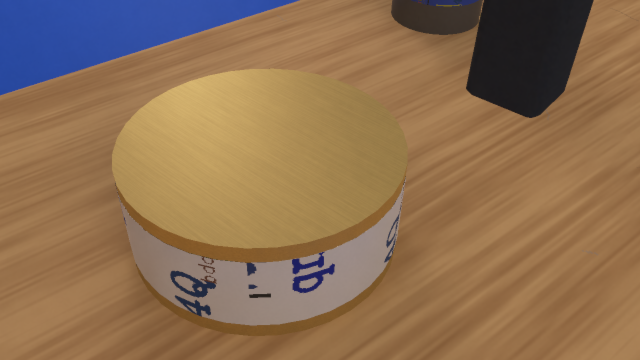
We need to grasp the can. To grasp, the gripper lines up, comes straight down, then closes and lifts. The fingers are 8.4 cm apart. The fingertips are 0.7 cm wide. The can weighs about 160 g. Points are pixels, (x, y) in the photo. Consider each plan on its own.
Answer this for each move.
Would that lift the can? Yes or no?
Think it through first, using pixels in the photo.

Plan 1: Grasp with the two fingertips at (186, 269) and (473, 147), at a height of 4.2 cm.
Way in: clear.
Between the pads: nothing. They close 0.7 cm short of it.
Answer: No

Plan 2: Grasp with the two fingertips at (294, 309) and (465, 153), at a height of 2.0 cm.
Way in: clear.
The fingers overlap it by 1.5 cm from their tips.
They only catch its edge, so the first finger pushes it aside.
Answer: No
